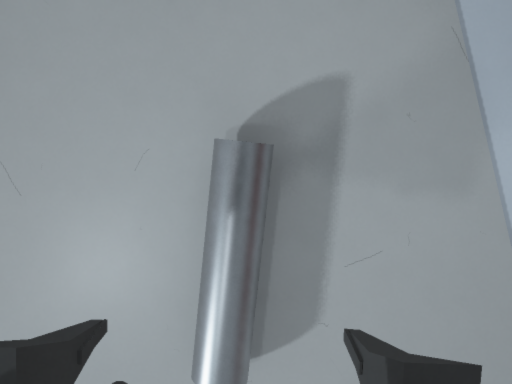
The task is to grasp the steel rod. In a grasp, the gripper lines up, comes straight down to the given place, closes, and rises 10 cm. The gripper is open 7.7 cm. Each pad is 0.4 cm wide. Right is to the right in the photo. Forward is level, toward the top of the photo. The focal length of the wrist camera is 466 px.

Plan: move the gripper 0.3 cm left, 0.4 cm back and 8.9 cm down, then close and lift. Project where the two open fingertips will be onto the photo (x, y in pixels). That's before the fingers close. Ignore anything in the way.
(156, 265) and (304, 270)

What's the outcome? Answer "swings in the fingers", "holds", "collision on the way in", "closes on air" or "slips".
slips
